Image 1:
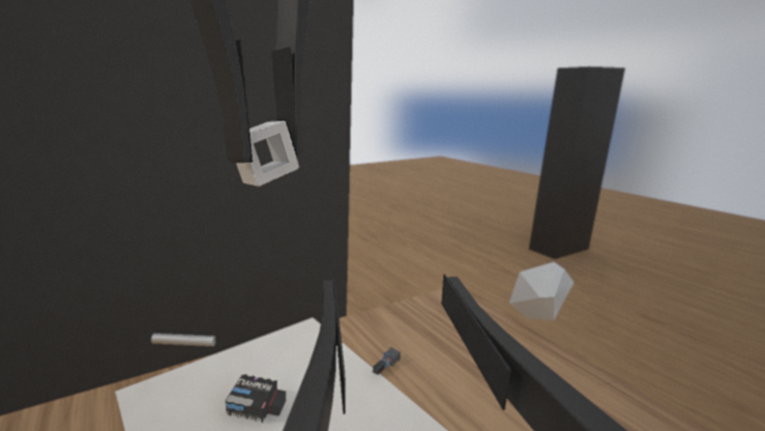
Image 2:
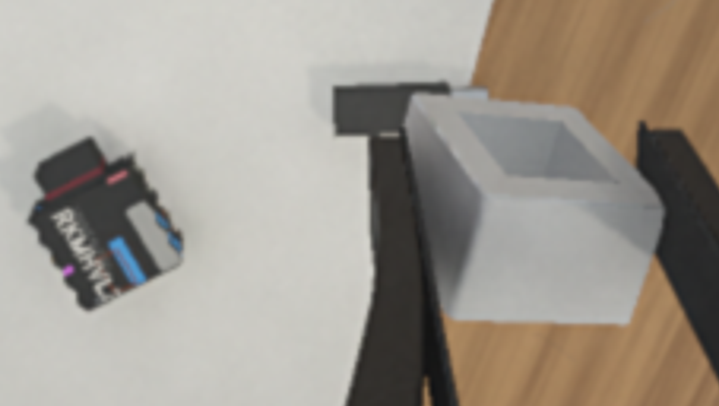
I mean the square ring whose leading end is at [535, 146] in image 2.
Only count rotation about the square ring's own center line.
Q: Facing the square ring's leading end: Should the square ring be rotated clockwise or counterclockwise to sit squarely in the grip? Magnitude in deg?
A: Clockwise, 15°
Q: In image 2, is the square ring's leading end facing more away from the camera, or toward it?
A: Toward
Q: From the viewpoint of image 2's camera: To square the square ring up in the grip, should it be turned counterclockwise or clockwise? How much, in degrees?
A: Clockwise, 15°
